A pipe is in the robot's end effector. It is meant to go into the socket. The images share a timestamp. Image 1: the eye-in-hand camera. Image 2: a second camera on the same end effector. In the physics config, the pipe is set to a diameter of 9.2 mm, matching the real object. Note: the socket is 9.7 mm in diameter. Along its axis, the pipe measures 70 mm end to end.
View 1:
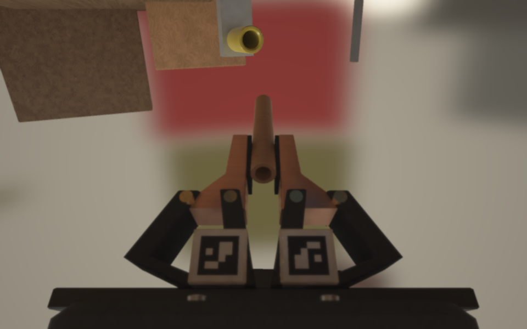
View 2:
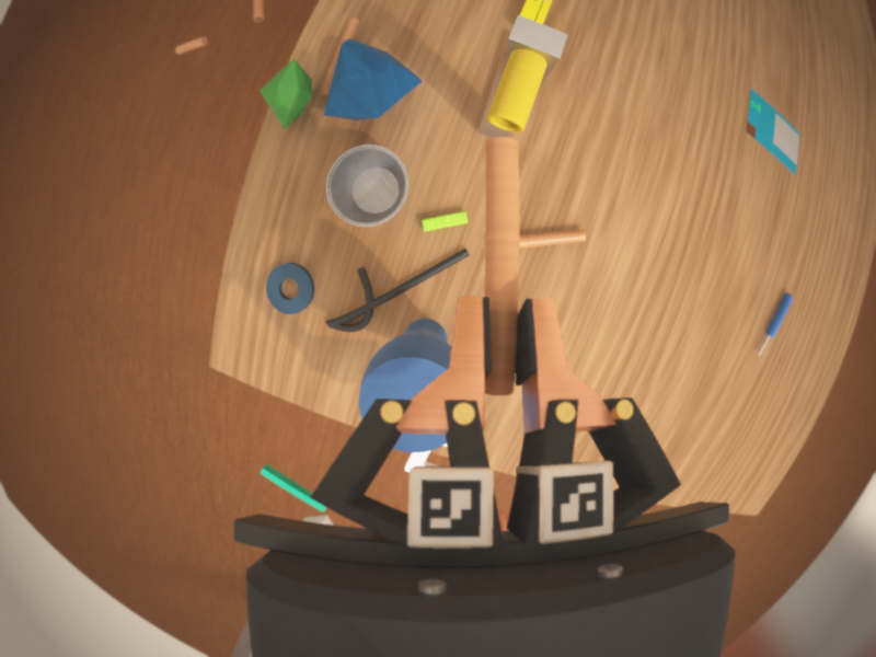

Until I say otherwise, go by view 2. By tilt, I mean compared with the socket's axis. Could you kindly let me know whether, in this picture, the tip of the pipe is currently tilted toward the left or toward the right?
The tip is tilted toward the left.

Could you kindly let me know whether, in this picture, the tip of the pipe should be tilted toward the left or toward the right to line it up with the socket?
The tip should be tilted toward the right.

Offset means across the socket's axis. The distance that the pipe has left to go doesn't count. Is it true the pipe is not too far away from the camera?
Yes

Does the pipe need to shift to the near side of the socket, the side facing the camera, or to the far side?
far

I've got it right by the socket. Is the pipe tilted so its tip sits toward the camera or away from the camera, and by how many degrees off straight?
Tip away from the camera, 9°

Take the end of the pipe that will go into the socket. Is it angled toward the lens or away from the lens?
Away from the lens
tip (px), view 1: (263, 102)
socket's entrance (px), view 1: (251, 39)
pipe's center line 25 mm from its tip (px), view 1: (263, 121)
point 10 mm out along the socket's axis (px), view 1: (256, 39)
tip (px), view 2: (501, 143)
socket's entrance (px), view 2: (505, 124)
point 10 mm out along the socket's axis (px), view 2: (496, 147)
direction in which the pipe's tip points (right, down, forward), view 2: [0.02, -1.00, -0.09]
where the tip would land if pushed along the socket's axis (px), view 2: (519, 94)
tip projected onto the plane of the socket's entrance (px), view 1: (254, 97)

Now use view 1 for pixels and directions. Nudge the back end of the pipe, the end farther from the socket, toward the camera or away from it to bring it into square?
Away from it
